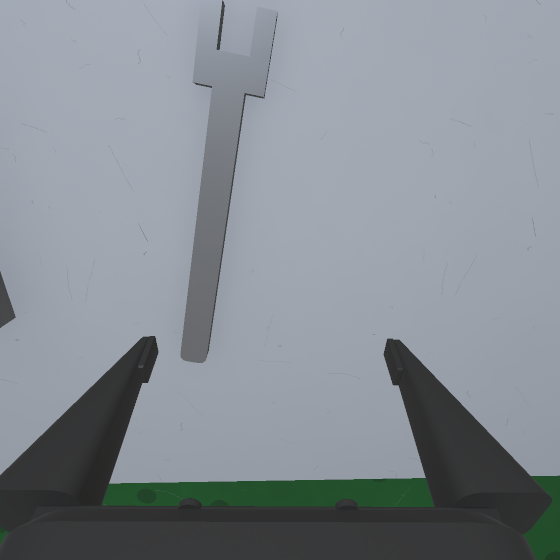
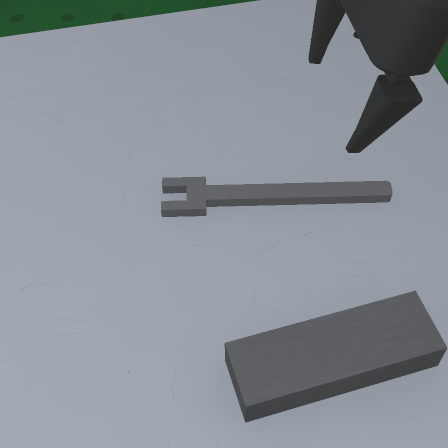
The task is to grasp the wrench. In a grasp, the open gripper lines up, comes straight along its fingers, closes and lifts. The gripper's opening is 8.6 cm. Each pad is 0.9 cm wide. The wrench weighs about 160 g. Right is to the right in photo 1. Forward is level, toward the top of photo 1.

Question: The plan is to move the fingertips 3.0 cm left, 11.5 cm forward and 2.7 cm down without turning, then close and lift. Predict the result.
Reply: The fingers miss it, and close on air.
